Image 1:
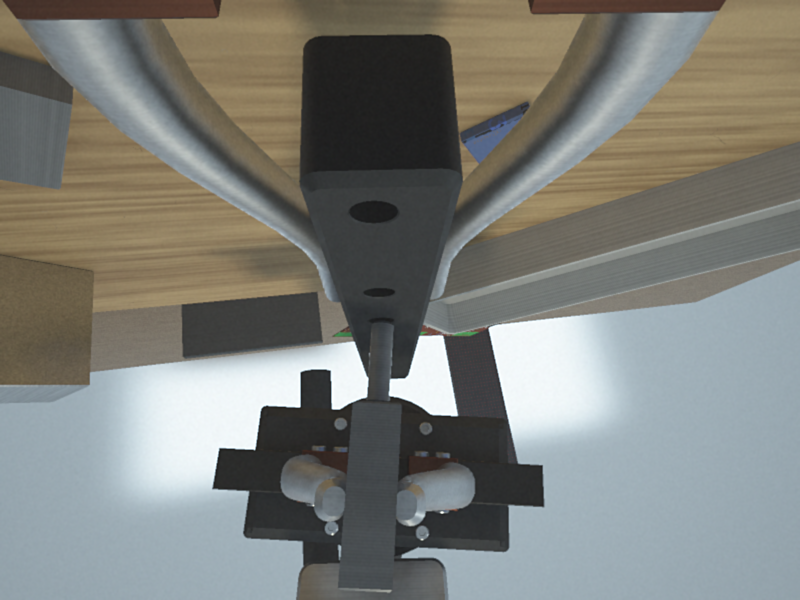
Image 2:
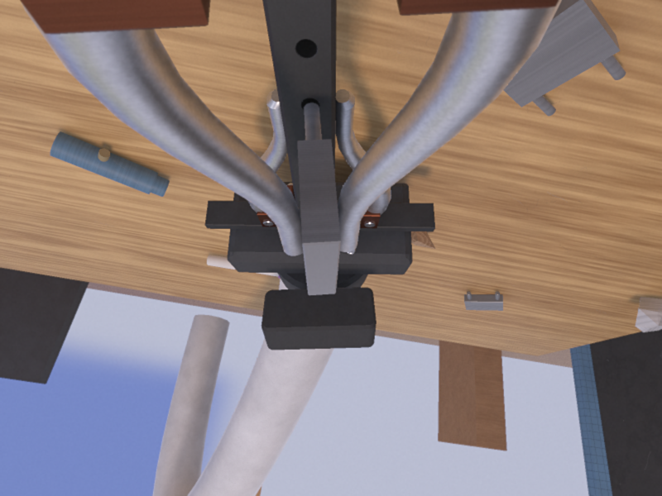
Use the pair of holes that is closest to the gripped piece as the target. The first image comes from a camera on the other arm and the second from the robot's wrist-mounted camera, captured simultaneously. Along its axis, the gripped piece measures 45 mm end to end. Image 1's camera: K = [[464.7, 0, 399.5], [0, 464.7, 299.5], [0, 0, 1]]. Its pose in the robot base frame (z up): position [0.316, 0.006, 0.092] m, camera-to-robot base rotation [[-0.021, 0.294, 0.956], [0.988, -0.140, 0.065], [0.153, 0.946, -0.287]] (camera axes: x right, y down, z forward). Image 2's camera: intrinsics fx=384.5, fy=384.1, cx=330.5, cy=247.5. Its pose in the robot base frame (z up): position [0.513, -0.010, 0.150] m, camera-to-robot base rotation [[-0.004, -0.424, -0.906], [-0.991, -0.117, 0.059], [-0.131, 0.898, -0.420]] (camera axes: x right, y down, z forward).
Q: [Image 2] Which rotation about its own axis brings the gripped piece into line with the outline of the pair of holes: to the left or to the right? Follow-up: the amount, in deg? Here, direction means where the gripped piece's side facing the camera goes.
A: 1 deg left

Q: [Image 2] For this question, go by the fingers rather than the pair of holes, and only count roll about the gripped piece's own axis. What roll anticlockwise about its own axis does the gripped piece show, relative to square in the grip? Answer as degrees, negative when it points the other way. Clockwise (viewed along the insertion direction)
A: -1

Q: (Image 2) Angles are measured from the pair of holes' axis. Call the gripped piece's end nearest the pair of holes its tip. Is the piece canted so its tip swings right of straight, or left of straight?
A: Left

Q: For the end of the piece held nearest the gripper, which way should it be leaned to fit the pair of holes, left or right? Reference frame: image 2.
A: left
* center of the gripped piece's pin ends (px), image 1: (382, 338)
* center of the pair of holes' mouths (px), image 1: (382, 336)
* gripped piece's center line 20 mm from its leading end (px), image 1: (376, 430)
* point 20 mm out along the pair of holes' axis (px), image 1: (384, 428)
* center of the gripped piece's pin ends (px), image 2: (312, 139)
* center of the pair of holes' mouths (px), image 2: (312, 138)
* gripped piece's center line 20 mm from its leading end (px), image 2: (316, 193)
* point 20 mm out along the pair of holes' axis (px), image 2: (310, 191)
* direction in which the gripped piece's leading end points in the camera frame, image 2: [-0.07, -0.91, 0.41]
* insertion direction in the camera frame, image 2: [0.02, -0.91, 0.42]
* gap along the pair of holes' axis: 0.5 mm
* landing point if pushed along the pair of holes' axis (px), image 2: (312, 138)
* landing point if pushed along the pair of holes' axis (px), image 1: (382, 336)
